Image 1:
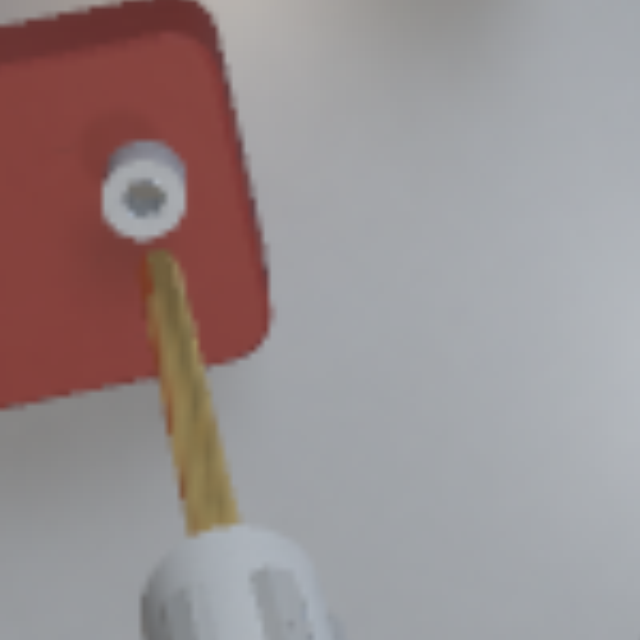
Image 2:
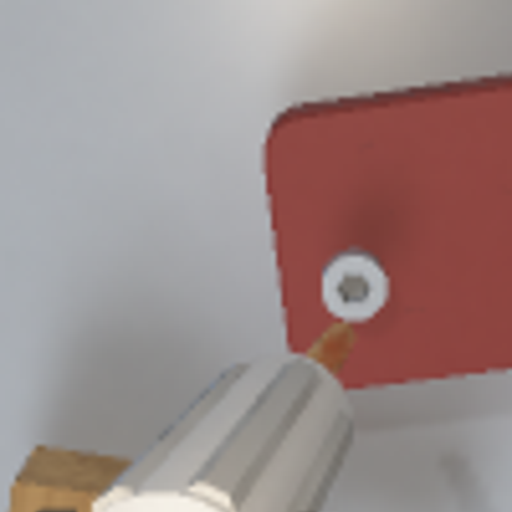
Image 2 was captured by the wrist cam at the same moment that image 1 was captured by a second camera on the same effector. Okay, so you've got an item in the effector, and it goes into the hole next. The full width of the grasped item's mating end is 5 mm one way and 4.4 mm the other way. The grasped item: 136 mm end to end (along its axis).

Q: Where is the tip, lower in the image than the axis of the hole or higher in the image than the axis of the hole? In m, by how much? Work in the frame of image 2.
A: Lower, 0.0025 m
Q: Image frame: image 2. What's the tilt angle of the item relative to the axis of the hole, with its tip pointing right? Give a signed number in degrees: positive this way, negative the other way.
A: 6
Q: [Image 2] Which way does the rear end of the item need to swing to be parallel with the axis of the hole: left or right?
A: Right
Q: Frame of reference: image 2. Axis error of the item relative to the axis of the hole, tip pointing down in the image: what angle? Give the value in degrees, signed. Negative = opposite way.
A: 3
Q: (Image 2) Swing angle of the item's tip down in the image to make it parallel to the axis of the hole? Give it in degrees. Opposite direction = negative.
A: -3
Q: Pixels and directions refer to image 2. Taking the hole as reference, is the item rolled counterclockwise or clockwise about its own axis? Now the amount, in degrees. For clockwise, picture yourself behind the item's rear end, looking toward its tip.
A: Can't tell exactly from this view: somewhere between 24 degrees clockwise and 16 degrees counterclockwise. I'd look again from closer, or from another side.
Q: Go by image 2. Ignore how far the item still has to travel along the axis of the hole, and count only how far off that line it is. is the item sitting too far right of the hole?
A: no
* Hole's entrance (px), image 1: (143, 199)
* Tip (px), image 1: (157, 266)
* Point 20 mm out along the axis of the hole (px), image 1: (139, 263)
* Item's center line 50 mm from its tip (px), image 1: (209, 508)
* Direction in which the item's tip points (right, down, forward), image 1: [-0.18, -0.30, 0.94]
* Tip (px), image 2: (340, 336)
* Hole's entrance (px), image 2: (354, 288)
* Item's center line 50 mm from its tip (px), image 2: (299, 396)
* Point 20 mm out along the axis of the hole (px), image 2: (356, 312)
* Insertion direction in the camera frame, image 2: [0.06, -0.32, 0.94]
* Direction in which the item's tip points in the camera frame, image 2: [0.17, -0.26, 0.95]
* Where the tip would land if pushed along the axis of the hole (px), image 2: (339, 302)
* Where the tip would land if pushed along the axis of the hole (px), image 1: (160, 180)
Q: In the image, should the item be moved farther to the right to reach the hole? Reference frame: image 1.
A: No
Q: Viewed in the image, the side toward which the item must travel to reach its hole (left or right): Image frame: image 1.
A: Left
